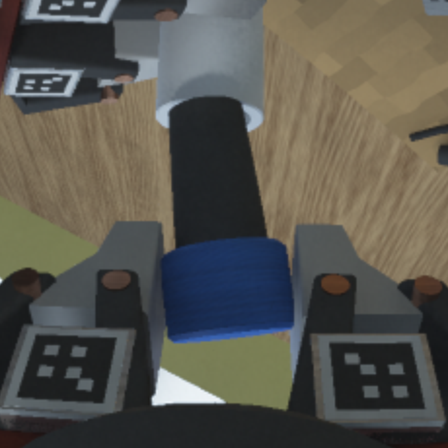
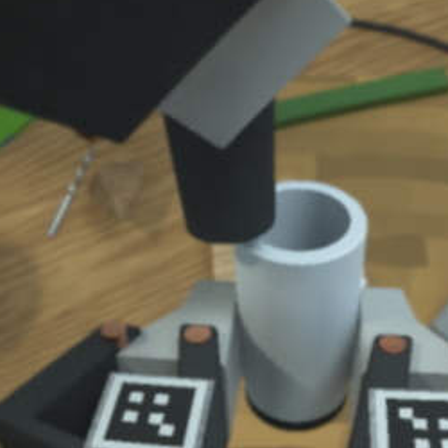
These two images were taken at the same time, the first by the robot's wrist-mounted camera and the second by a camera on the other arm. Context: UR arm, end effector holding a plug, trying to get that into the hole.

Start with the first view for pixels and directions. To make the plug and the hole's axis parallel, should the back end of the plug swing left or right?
left

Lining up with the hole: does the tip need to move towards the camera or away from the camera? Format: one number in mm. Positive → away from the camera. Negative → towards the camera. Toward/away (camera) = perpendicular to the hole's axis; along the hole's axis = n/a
12

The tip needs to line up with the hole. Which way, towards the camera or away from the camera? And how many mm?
away, 12 mm

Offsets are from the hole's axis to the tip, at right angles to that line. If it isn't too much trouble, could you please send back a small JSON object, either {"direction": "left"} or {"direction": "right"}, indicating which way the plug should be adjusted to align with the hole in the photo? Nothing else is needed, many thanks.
{"direction": "right"}

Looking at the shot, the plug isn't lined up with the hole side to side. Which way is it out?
Left
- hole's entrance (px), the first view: (209, 119)
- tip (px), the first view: (205, 110)
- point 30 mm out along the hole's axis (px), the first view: (206, 257)
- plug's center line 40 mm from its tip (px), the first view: (230, 314)
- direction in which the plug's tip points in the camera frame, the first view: [-0.11, -0.97, 0.20]
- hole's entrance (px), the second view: (299, 218)
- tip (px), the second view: (230, 220)
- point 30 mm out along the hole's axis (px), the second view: (300, 54)
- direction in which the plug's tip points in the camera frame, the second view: [0.07, 0.79, 0.61]
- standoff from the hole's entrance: 3 mm
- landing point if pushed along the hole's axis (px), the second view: (231, 234)
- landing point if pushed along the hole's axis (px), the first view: (205, 97)

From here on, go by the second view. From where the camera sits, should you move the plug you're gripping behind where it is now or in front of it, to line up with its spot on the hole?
Behind
